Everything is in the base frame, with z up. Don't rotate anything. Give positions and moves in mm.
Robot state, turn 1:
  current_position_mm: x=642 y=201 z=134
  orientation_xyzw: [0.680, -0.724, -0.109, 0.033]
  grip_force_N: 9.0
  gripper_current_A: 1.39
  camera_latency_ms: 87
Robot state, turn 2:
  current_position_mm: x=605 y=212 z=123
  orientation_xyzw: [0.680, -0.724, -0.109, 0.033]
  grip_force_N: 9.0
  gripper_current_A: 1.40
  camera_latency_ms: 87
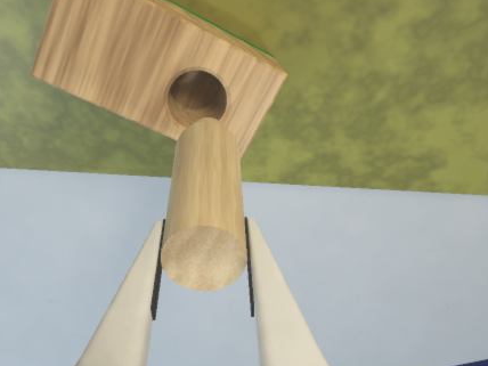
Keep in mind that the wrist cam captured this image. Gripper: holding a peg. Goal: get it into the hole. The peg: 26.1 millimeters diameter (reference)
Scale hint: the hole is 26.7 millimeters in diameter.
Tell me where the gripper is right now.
x=605 y=212 z=123
